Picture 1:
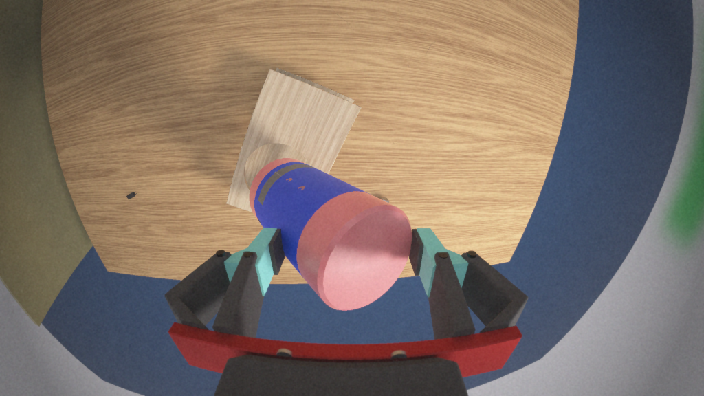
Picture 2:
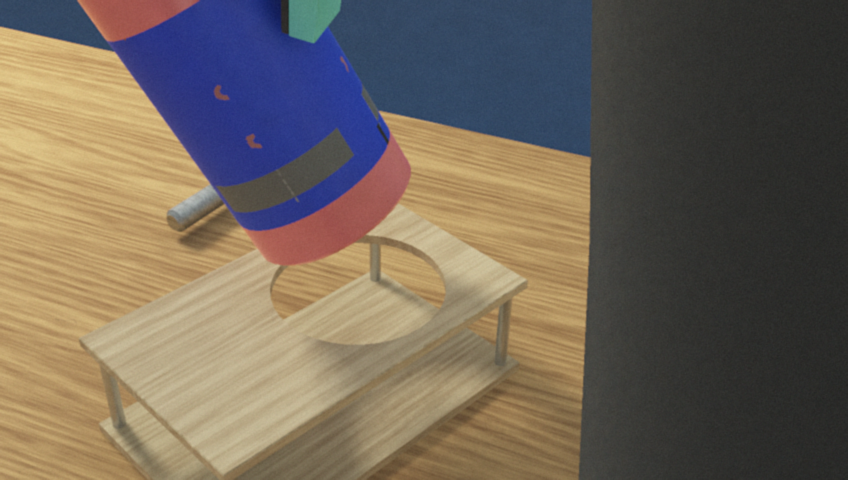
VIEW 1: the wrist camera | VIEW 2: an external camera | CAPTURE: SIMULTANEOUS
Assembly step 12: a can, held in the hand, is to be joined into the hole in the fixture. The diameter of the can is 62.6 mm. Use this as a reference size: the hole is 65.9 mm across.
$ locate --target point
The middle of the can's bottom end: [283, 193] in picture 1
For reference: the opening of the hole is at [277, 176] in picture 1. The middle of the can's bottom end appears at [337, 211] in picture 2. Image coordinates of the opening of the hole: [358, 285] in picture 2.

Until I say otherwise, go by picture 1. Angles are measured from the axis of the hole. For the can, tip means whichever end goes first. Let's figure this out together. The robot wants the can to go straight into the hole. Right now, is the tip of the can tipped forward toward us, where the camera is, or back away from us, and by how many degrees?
Back away from us, 16 degrees.
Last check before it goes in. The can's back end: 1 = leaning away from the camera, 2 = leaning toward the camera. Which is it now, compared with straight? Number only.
2
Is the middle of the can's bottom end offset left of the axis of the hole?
no
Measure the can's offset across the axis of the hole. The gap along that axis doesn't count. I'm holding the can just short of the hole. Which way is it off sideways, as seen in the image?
Right.
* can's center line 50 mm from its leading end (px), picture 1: [310, 215]
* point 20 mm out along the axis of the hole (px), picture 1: [274, 185]
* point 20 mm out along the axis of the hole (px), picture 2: [357, 242]
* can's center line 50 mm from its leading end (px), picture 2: [263, 98]
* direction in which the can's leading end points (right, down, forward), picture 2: [0.46, 0.75, 0.47]
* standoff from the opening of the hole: 29.6 mm
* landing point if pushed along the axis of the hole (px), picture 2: [340, 275]
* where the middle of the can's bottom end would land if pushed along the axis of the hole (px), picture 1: [286, 178]
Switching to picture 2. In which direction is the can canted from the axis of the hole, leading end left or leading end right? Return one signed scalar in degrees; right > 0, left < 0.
28
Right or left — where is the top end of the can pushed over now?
It is pushed over to the left.
